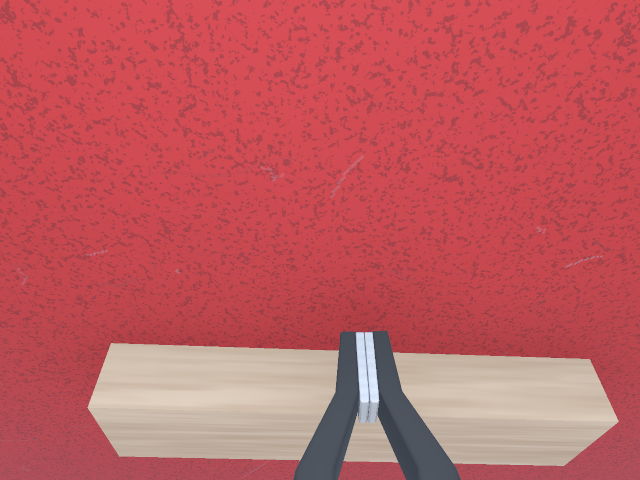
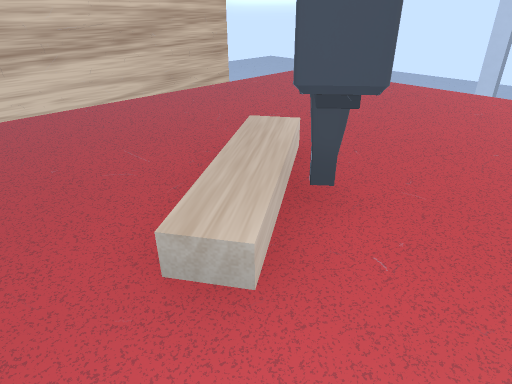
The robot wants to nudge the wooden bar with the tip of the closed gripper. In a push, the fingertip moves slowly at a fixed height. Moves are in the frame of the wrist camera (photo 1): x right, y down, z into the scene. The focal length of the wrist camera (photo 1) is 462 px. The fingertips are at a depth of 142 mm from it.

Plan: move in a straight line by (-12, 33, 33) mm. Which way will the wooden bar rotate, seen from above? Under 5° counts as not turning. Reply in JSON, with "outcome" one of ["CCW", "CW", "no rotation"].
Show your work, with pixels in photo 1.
The push goes from (363, 343) to (322, 411).
In photo 1, it goes mostly down.
The center of mass is at (351, 408).
The push's line passes left of the center of mass.
Pushing down, left of the center of mass, turns it counterclockwise.
Answer: {"outcome": "CCW"}

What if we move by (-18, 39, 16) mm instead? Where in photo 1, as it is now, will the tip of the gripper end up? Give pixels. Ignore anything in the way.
(306, 447)

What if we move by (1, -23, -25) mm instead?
(376, 274)

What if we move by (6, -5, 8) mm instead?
(380, 323)
